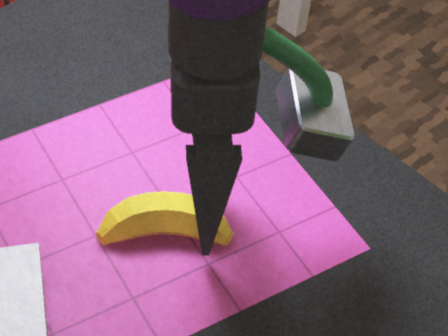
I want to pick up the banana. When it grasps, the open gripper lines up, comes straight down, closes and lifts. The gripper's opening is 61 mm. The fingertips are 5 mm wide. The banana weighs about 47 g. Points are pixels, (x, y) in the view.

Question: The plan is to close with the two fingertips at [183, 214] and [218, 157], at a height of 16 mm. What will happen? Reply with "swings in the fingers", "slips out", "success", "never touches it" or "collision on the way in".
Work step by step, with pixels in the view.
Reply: Way in: a finger hits the banana at [179, 206].
Answer: collision on the way in
